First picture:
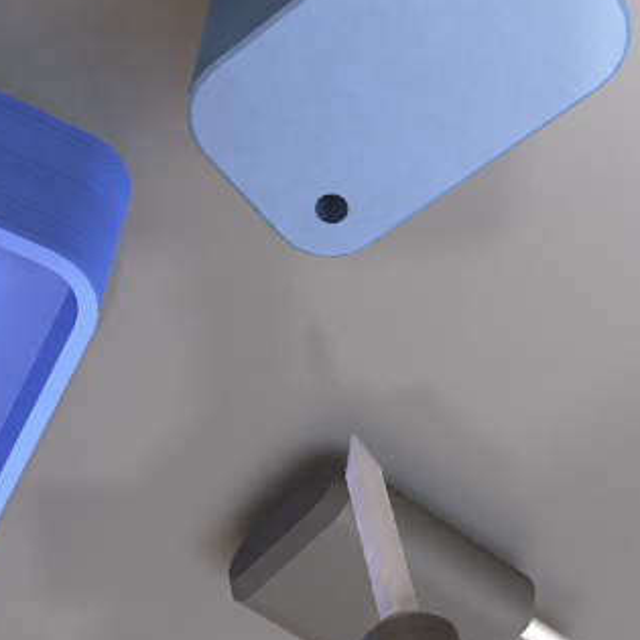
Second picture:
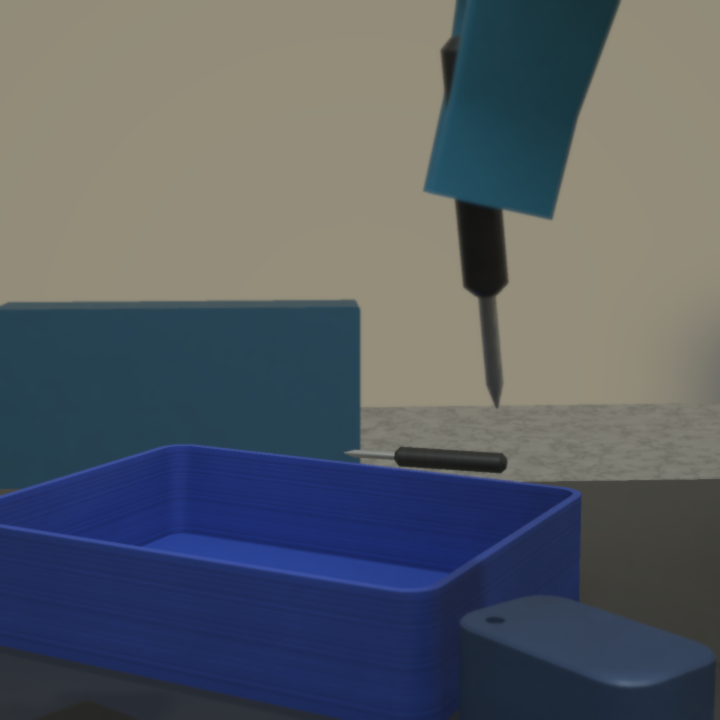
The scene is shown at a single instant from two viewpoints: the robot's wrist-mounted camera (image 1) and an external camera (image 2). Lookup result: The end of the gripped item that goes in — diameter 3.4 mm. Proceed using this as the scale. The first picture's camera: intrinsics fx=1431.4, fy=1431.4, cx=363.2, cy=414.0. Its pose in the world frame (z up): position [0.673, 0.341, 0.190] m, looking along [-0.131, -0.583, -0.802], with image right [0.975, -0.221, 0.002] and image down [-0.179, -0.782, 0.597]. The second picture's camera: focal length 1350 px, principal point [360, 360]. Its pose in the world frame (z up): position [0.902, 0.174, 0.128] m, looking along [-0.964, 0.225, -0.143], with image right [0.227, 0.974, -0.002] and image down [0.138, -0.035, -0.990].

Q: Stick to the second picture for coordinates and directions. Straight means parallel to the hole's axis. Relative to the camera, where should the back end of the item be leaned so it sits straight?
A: Away from the camera
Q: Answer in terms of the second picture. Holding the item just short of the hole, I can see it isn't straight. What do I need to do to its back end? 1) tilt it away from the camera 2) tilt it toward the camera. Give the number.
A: 1
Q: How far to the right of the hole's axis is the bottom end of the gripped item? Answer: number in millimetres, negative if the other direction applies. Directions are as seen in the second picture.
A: -0.2
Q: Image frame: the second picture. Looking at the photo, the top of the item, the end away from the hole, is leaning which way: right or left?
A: left
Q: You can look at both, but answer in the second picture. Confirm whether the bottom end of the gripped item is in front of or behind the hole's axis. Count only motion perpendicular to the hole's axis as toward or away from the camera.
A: In front
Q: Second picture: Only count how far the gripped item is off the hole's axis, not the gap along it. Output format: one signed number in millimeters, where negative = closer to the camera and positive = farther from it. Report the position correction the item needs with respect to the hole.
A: 2.9
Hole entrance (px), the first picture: [331, 208]
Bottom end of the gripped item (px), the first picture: [354, 436]
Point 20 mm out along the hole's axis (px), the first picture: [328, 297]
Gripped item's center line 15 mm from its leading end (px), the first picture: [383, 553]
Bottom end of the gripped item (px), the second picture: [496, 407]
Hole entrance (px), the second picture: [495, 620]
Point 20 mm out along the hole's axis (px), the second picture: [496, 524]
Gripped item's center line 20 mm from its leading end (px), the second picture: [488, 310]
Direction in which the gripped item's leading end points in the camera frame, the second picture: [0.12, 0.94, 0.32]
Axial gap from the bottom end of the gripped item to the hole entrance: 44.3 mm
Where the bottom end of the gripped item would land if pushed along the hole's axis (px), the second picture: [494, 625]
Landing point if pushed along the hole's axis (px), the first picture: [355, 212]
